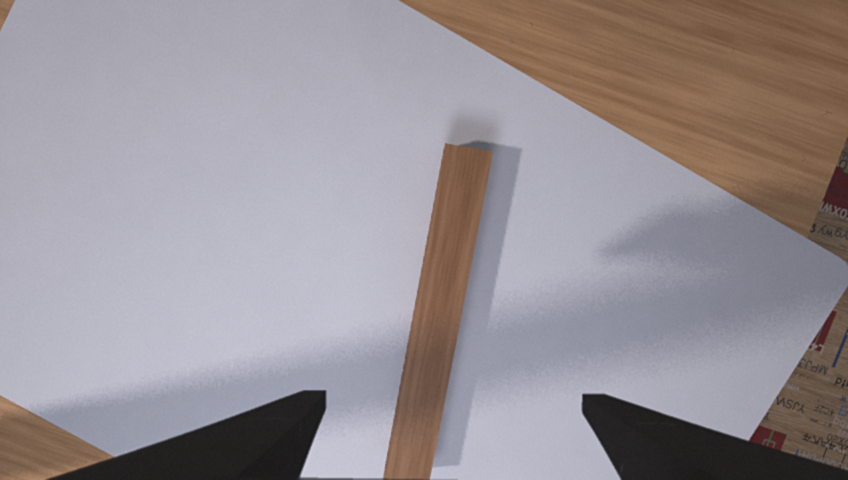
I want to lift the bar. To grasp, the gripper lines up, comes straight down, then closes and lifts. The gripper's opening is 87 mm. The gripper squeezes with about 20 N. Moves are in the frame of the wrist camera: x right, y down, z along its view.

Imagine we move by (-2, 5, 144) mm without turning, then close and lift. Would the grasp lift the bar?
No

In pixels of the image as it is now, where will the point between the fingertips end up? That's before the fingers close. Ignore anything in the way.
(435, 327)

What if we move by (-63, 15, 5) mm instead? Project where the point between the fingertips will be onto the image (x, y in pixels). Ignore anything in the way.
(274, 437)

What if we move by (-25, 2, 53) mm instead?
(393, 362)

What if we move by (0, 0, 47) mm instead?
(446, 361)

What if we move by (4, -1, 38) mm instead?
(456, 365)

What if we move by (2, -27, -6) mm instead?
(461, 325)

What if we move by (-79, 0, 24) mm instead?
(251, 377)

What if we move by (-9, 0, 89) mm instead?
(425, 339)

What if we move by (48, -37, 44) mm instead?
(553, 280)
